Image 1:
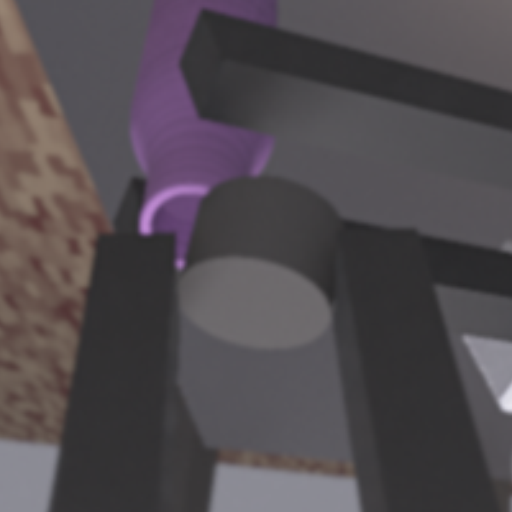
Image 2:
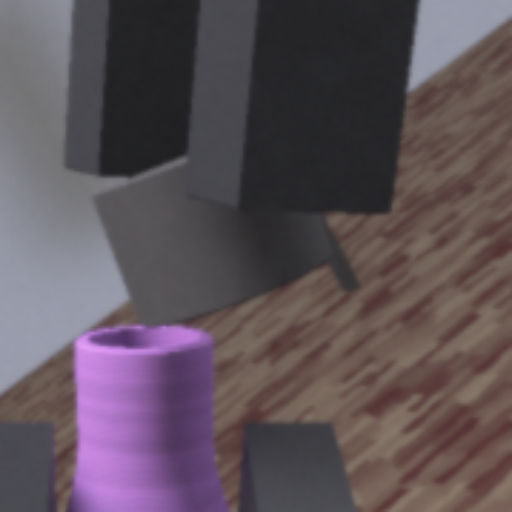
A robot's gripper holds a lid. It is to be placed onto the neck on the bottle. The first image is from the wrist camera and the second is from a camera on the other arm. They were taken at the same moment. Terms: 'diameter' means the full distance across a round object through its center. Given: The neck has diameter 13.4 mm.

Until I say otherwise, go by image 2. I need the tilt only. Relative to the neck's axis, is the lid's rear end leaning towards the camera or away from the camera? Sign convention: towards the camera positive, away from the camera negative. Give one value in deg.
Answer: -1

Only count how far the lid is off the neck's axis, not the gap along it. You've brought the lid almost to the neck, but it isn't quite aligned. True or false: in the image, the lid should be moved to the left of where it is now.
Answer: True

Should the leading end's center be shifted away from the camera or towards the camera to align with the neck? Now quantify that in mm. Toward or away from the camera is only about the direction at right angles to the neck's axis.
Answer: 7.2 mm away

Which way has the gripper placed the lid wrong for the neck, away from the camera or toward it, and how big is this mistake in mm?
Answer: Toward the camera, 7.2 mm.

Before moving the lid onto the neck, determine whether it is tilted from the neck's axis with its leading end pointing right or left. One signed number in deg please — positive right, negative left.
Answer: 19

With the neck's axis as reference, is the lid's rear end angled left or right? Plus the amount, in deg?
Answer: 19° left
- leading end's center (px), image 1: [270, 223]
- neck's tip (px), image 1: [191, 228]
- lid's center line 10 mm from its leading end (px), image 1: [256, 288]
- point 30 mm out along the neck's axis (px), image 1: [174, 384]
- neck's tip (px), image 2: [143, 337]
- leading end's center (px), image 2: [235, 290]
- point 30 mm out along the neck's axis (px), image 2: [137, 9]
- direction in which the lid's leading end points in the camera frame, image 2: [0.36, 0.90, 0.25]
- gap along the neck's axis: 5.5 mm
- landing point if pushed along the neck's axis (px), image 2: [234, 350]
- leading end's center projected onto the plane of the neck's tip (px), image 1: [270, 199]

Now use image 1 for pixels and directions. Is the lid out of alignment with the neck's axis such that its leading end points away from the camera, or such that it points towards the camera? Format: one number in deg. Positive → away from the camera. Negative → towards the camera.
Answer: -18
